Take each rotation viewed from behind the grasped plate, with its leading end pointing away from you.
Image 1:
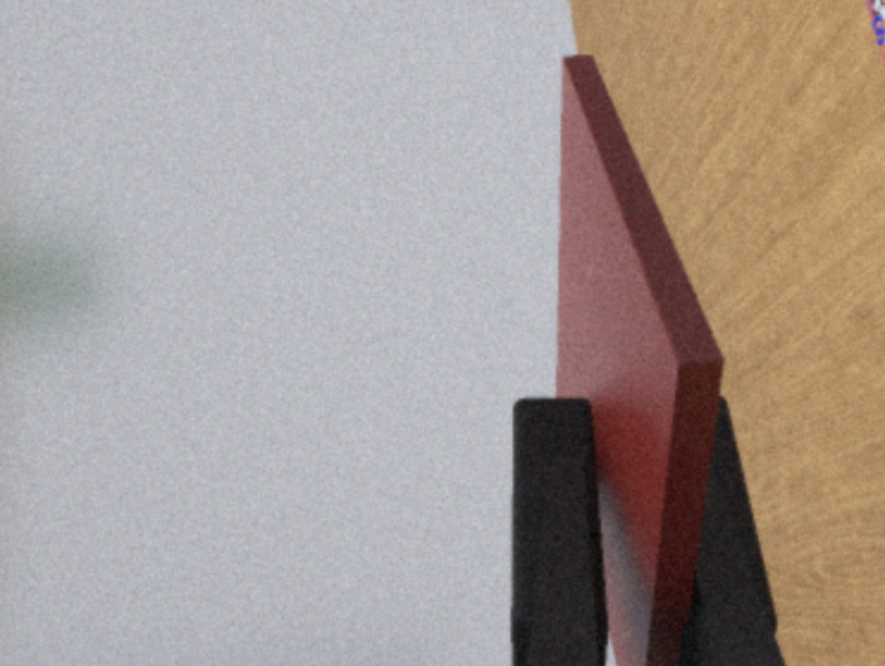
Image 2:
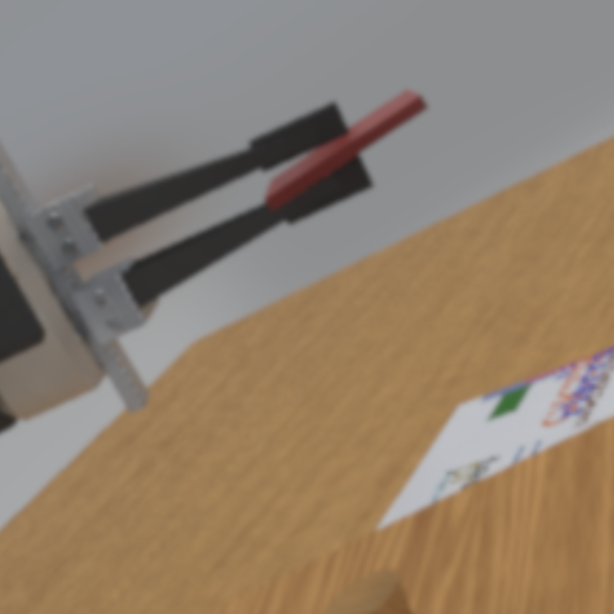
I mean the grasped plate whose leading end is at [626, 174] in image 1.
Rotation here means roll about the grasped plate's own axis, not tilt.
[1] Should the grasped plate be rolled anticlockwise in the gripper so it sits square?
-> yes

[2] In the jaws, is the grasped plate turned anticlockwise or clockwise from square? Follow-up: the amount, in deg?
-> clockwise, 8 degrees
